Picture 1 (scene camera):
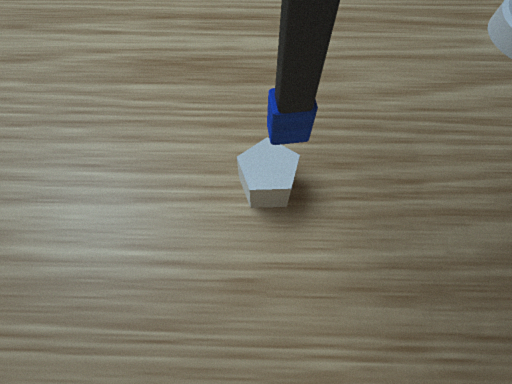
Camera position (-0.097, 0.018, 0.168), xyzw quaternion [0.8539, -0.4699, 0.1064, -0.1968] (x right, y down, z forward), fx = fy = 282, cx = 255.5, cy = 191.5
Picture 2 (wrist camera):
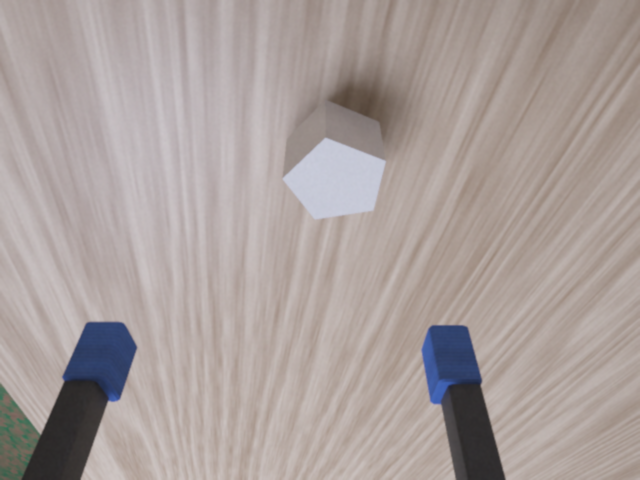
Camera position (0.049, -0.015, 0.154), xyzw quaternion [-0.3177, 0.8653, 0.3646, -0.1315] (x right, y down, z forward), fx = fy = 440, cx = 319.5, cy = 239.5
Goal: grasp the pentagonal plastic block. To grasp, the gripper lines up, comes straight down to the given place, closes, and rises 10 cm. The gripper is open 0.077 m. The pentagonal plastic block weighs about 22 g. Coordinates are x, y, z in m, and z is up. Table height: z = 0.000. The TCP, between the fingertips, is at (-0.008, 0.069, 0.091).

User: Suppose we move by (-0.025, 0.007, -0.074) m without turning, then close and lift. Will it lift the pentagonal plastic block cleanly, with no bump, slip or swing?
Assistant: No

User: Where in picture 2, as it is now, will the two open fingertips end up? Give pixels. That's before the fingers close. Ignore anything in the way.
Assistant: (235, 209) and (420, 211)

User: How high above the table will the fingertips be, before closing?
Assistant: 0.017 m

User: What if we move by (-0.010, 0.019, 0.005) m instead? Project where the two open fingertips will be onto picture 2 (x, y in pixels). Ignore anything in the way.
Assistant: (134, 389) and (399, 391)

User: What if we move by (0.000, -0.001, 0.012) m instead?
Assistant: (119, 375) and (434, 378)

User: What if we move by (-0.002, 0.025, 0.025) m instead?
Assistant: (68, 462) and (367, 465)
